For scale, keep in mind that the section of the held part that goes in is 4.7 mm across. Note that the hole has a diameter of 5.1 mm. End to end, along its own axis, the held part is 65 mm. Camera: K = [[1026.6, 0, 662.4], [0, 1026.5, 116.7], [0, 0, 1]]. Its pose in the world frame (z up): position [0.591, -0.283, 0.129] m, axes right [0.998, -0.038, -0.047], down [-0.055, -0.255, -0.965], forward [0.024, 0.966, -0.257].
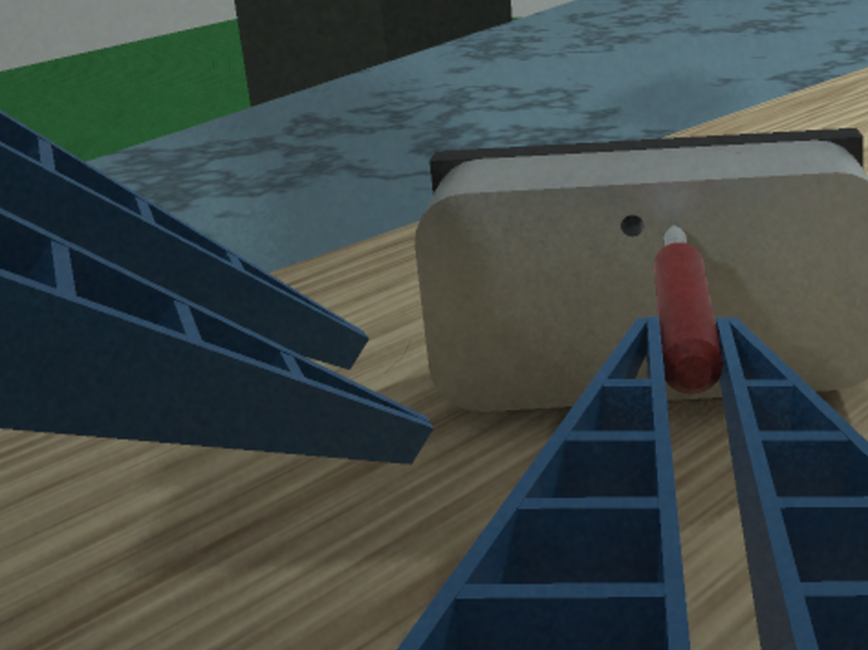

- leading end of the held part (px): (673, 226)
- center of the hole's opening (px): (632, 225)
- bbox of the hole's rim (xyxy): [620, 214, 644, 236]
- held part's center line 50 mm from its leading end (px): (687, 329)
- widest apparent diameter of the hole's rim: 23 px
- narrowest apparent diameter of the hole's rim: 22 px
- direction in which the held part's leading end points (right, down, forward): [-0.04, -0.26, 0.97]
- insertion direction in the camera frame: [-0.04, -0.26, 0.97]
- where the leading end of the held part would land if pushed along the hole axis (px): (673, 224)
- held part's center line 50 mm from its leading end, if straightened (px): (687, 329)

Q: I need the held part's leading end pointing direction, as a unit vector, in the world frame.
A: [0.00, 1.00, 0.00]

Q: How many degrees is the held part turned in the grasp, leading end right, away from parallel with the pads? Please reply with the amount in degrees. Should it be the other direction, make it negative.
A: 0.0

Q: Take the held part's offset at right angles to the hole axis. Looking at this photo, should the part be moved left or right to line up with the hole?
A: It should be moved left.

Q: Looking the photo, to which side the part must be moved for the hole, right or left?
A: Left

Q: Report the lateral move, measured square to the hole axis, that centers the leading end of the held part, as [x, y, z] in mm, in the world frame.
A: [-9.0, 0.0, 0.2]

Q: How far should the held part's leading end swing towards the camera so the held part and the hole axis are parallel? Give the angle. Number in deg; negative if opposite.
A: 0.0

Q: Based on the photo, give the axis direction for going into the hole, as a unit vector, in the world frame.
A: [0.00, 1.00, 0.00]

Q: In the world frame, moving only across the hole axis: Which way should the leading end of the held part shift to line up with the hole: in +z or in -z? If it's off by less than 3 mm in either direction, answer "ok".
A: ok
